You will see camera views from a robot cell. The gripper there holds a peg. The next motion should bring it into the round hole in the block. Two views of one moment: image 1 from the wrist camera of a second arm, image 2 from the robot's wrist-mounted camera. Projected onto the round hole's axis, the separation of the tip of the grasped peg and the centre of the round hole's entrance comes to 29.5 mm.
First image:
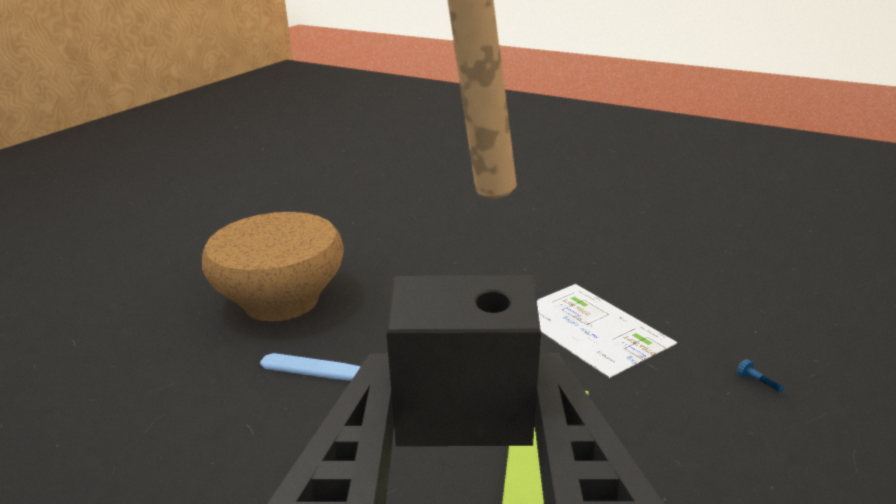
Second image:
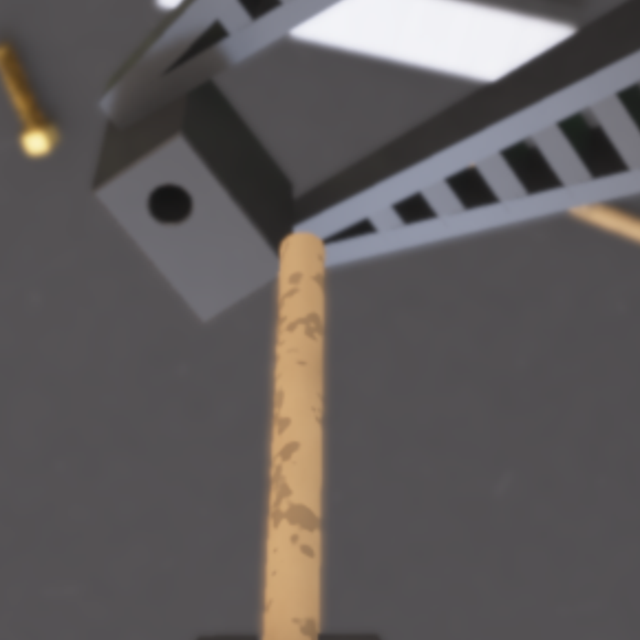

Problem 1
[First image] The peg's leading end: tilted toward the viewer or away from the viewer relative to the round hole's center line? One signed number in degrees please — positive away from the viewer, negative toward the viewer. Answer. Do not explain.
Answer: -7

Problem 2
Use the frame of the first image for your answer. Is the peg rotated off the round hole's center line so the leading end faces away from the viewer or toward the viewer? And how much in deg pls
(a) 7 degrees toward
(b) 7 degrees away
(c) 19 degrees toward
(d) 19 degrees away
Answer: a

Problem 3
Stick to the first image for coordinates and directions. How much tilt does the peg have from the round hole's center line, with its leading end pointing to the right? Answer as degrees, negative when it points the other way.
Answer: 8

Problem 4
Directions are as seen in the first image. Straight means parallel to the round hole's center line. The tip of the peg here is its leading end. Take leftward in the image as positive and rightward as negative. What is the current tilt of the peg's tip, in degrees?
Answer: -8°

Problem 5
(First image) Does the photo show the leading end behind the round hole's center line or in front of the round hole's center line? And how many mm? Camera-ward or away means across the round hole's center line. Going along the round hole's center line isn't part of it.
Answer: in front, 18.2 mm

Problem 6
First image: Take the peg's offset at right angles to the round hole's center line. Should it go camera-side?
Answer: No.
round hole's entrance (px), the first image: (493, 300)
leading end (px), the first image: (496, 192)
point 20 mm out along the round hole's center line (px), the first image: (495, 183)
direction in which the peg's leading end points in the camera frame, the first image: [0.15, 0.87, 0.46]
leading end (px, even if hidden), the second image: (303, 246)
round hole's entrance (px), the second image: (170, 205)
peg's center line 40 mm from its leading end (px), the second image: (293, 551)
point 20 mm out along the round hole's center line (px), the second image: (158, 288)
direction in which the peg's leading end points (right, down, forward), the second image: [0.03, -0.68, 0.73]
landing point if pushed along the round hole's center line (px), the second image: (302, 125)
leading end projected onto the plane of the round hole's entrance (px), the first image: (492, 390)
